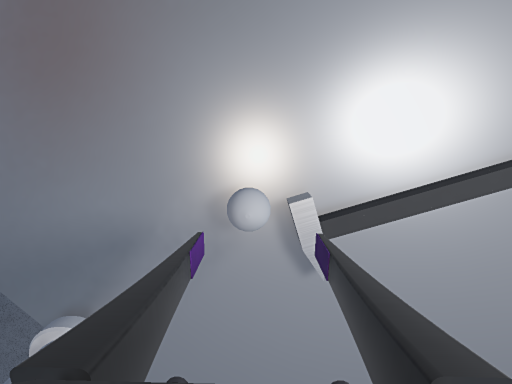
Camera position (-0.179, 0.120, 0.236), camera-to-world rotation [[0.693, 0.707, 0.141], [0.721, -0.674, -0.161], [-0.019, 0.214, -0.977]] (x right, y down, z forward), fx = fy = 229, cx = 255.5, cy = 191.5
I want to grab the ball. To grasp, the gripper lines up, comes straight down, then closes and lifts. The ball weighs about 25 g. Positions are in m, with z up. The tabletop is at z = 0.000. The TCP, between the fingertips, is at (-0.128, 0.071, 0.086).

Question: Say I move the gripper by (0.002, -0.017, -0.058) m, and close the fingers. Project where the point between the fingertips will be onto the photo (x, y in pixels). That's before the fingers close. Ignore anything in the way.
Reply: (248, 229)

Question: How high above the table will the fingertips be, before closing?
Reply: 0.028 m

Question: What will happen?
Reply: It slips out of the fingers as they lift.

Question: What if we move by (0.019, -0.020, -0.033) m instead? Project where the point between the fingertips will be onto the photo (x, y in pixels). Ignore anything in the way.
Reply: (258, 256)

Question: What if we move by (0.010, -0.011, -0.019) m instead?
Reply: (258, 249)

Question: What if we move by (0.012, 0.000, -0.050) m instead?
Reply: (268, 228)
